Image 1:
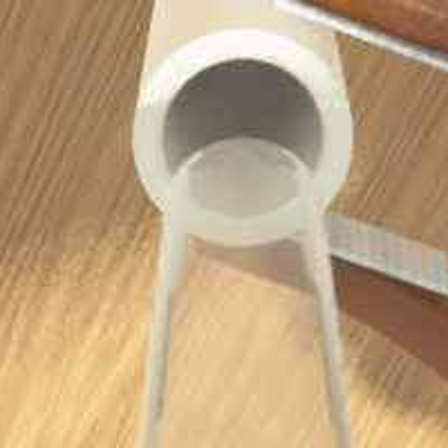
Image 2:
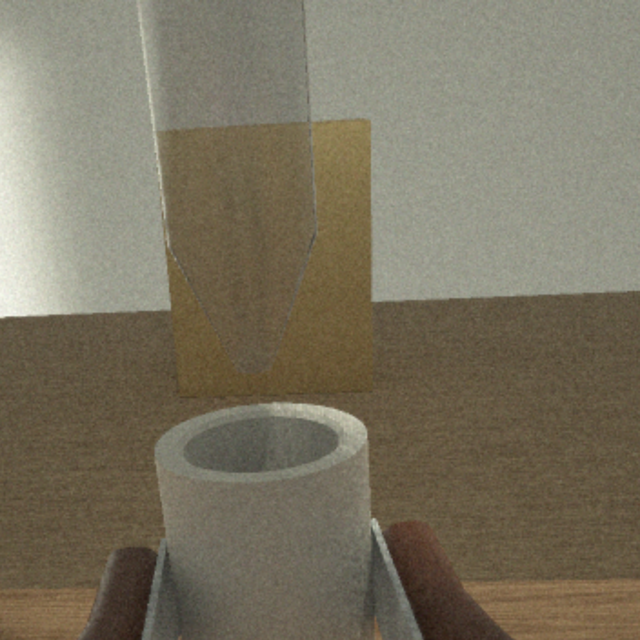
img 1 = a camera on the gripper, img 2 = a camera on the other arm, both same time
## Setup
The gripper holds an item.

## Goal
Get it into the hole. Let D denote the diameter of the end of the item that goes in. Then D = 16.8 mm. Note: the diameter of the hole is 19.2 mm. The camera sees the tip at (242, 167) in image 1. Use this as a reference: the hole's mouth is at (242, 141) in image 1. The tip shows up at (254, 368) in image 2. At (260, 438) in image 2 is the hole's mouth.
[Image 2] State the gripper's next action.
It's lined up and straight, so push it straight in.
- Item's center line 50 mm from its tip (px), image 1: (244, 364)
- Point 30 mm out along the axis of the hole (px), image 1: (243, 238)
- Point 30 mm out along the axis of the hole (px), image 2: (237, 181)
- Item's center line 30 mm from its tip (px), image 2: (229, 92)
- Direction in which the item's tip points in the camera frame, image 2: [0.08, 0.92, 0.38]
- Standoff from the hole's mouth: 8.9 mm
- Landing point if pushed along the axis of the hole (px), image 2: (260, 438)
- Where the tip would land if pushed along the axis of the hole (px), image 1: (242, 141)
